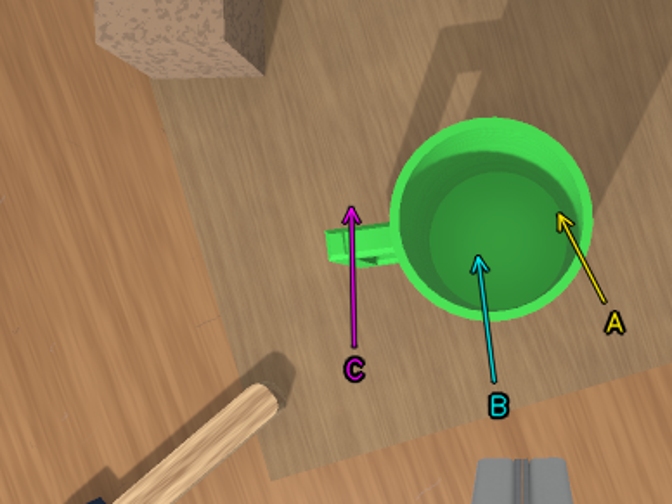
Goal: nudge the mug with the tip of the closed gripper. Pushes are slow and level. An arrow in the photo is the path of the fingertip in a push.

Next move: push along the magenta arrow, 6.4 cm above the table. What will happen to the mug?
It slides, and turns clockwise by about 25° (seen from above).
